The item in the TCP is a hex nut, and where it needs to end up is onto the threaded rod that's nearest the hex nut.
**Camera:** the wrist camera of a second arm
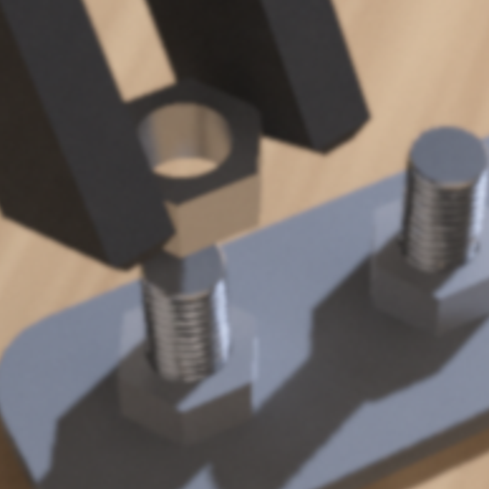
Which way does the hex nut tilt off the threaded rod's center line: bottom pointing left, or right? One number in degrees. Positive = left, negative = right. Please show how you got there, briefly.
Bottom at (187,193)
10 mm back along its center line: (181,113)
If it were straight, that would be at (183,115)
The difference has a component of 2.2 px left
At about 12.2 px/mm, that's 2.2 / 12.2 = 0.2 mm
Its upper end leans asin(0.2 / 10) = 1° that way, so its bottom points right
Answer: -1
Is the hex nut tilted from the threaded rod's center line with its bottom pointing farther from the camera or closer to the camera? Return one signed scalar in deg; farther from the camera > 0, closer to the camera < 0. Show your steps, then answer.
Bottom at (187,193)
10 mm back along its center line: (181,113)
If it were straight, that would be at (183,115)
The difference has a component of 2.4 px farther from the camera
At about 9.01 px/mm, that's 2.4 / 9.01 = 0.3 mm
Its upper end leans asin(0.3 / 10) = 2° that way, so its bottom points closer to the camera
Answer: -2
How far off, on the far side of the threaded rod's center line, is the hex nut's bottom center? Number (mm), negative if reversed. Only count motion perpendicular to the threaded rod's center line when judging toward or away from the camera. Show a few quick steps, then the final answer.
Bottom at (187,193), threaded rod at (182,263)
Gap along the axis ≈ 8.5 mm
Pushed straight on, it lands at (190,253)
Its miss has a component of 8.8 px farther from the camera
Scale that way ≈ 8.75 px/mm
Offset = 8.8 / 8.75 = 1.0 mm
Answer: 1.0
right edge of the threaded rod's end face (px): (225,260)
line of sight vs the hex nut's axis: 42°
